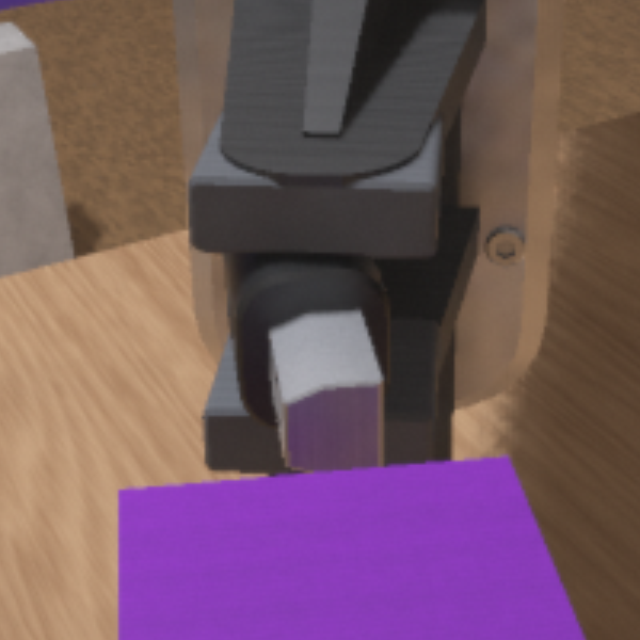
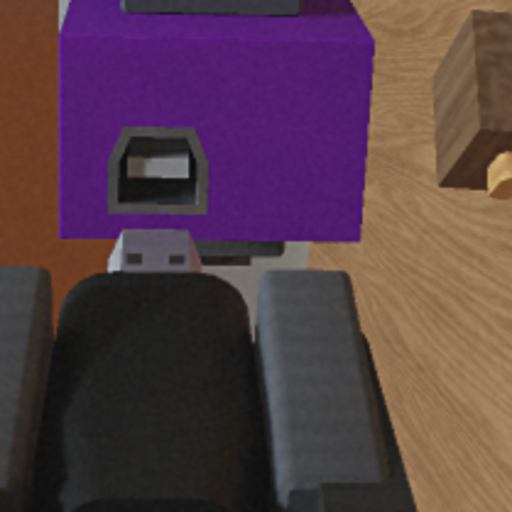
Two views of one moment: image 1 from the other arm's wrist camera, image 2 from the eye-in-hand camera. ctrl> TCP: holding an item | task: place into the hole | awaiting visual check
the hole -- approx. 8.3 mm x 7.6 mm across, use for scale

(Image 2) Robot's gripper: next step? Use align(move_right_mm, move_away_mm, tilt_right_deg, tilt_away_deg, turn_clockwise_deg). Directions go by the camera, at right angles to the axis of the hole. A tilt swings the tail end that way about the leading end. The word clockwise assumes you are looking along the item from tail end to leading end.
align(0.1, 0.0, 0, 0, 0)
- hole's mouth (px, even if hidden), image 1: [374, 607]
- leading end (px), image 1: [334, 432]
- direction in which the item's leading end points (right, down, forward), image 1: [0.18, 0.46, -0.87]
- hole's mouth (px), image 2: [158, 170]
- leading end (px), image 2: [155, 266]
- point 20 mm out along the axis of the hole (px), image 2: [155, 262]
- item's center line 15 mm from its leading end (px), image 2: [153, 362]
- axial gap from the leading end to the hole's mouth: 20.6 mm
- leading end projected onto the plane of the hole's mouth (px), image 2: [157, 171]
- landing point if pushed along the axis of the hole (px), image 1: [375, 606]
